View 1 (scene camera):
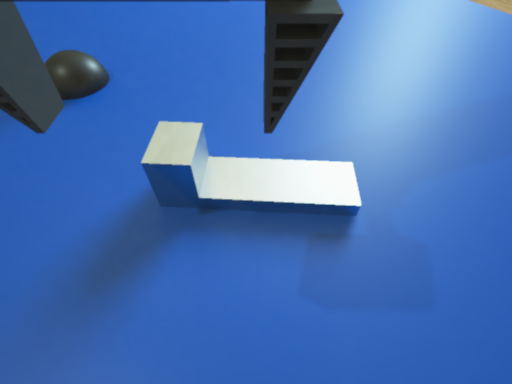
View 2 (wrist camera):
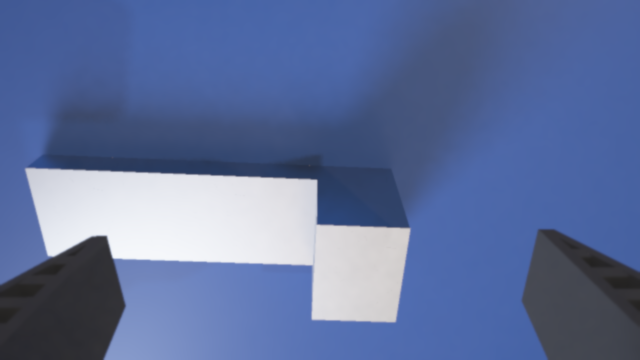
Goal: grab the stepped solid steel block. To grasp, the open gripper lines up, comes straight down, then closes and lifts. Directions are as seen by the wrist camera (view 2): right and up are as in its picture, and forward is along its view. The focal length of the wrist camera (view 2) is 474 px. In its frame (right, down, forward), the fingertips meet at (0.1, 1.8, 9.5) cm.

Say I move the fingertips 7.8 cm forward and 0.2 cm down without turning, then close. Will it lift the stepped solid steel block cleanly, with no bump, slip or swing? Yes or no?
Yes

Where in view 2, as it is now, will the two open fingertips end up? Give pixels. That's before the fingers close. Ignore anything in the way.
(207, 235) and (433, 231)
